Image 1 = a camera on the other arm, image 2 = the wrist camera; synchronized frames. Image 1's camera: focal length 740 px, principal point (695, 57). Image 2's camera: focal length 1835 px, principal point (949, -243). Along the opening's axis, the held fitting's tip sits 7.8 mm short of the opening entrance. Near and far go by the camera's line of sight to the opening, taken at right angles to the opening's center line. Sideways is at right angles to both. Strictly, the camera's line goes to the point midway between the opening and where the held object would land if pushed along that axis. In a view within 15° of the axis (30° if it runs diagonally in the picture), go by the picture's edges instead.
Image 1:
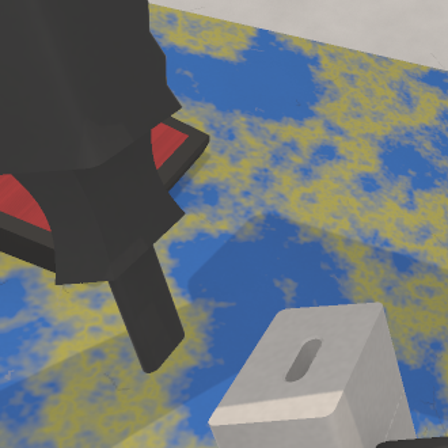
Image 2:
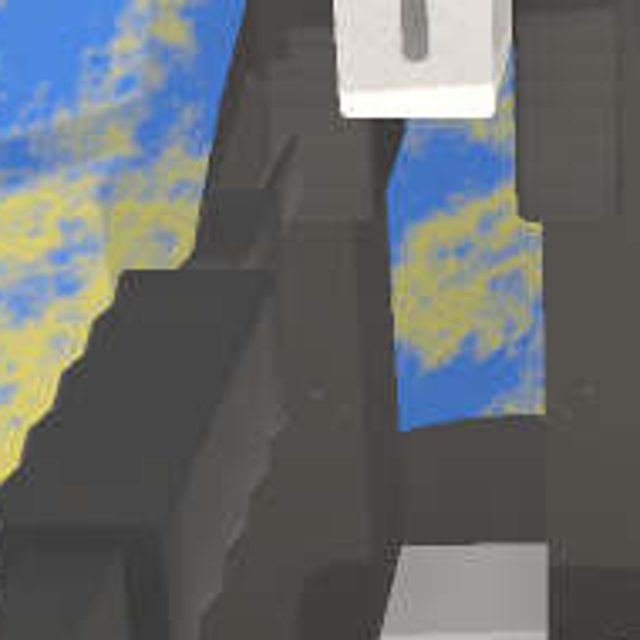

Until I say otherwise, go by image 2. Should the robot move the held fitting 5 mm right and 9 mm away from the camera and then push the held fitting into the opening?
No. That move goes the wrong way. Tilt the held fitting's back end 2° away from the camera, pivoting on its tip. Shift the held fitting 5 mm right and 9 mm towards the camera. Then push it straight in.
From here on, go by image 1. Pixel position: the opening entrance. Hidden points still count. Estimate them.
(303, 358)
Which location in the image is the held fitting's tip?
(165, 353)
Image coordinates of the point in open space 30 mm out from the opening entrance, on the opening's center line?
(216, 87)
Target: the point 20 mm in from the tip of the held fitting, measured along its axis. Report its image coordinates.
(88, 149)
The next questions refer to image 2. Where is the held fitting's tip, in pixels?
(292, 165)
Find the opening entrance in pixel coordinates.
(413, 30)
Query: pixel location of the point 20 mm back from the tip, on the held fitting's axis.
(209, 338)
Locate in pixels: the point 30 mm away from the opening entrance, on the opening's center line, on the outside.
(324, 284)
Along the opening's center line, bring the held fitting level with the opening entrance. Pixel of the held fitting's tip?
(317, 105)
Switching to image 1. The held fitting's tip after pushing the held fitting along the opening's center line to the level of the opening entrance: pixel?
(192, 418)
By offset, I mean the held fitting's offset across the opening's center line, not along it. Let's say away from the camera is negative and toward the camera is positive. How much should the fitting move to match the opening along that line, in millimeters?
-1 mm
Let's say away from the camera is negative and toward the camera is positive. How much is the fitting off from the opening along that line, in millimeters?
+1 mm
